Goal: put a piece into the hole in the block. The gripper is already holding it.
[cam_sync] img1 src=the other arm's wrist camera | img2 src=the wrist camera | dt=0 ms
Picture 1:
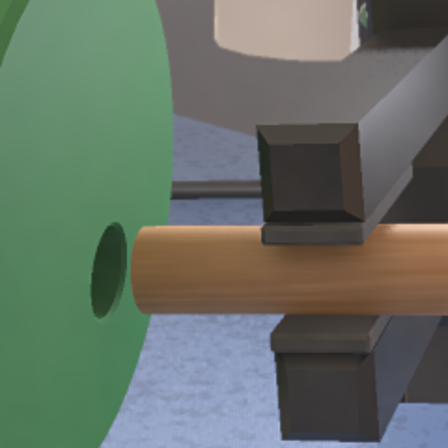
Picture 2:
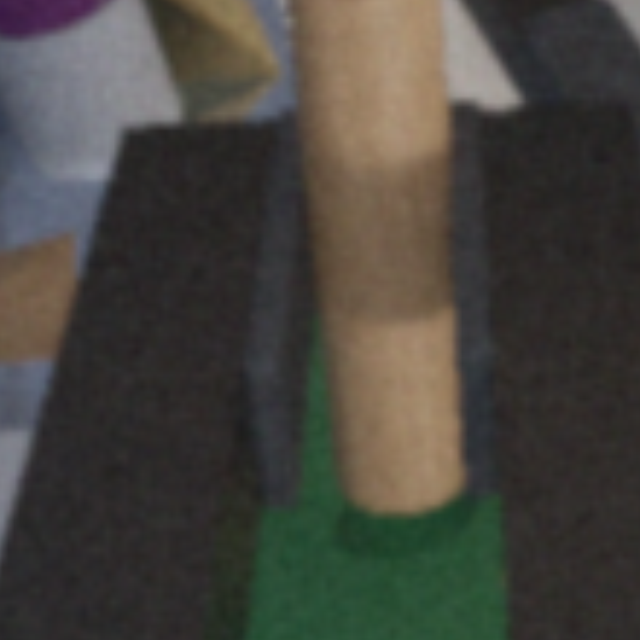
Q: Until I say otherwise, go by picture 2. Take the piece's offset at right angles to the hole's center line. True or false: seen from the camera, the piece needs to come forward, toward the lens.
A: False
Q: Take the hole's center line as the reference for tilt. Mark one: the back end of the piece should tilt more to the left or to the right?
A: left
